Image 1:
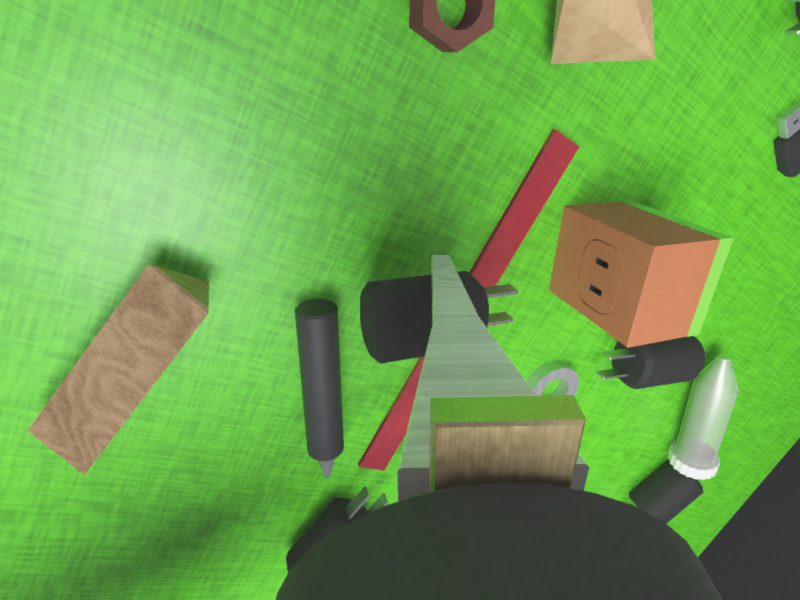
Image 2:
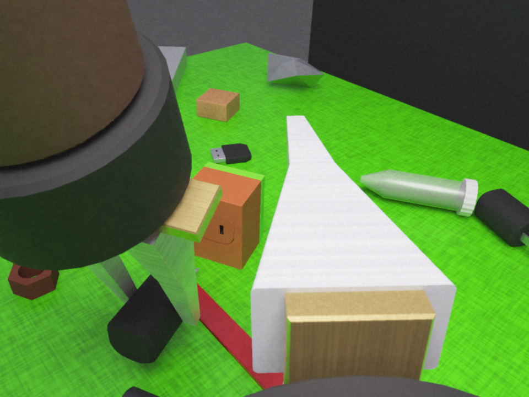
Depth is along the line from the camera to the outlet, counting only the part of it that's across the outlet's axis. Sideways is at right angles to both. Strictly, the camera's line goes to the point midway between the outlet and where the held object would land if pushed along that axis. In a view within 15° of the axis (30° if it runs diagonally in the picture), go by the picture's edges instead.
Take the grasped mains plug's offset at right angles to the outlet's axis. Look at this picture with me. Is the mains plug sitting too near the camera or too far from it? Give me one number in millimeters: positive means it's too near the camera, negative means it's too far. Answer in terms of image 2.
+4.6 mm
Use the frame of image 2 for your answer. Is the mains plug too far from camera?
No
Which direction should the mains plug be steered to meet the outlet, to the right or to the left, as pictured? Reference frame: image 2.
It should be steered to the left.
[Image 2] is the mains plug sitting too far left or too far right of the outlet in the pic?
too far right
